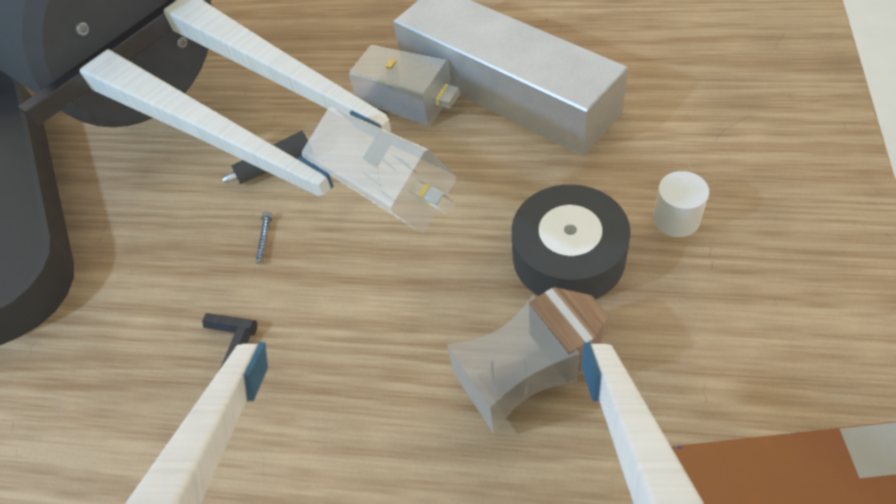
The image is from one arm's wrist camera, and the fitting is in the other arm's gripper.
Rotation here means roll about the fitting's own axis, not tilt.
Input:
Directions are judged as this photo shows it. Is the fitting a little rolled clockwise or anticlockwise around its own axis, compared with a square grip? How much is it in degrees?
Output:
Anticlockwise, 24 degrees
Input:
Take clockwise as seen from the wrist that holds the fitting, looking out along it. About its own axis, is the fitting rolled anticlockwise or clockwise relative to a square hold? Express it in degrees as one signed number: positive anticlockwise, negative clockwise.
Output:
-24
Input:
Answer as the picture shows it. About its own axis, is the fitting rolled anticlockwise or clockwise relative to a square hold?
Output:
Anticlockwise
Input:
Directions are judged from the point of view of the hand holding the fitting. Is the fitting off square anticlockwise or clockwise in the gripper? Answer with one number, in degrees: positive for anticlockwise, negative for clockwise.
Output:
-24
